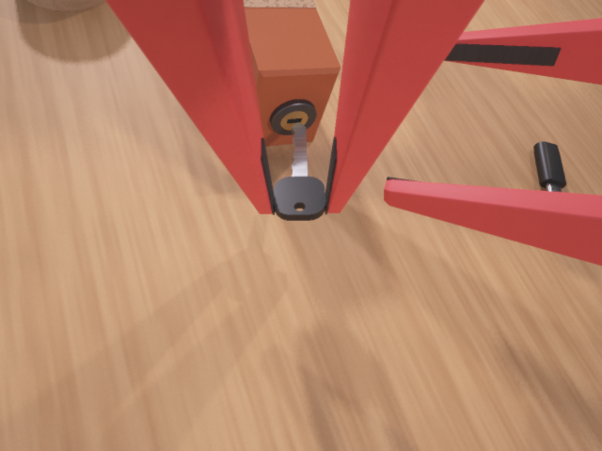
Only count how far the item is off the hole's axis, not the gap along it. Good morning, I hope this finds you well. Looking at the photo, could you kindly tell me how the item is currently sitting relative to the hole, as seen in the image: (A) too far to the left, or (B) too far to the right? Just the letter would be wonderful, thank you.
B
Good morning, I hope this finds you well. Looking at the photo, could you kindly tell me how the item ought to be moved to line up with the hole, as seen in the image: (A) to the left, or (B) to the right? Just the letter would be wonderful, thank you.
A
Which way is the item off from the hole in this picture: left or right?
right
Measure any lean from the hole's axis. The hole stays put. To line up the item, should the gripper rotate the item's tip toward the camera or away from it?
Rotate the tip 18° toward the camera.
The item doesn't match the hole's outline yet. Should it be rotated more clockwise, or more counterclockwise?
It should be rotated more clockwise.
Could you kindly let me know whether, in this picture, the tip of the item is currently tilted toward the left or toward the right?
The tip is tilted toward the right.
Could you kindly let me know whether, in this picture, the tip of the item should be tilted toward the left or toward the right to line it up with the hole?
The tip should be tilted toward the left.
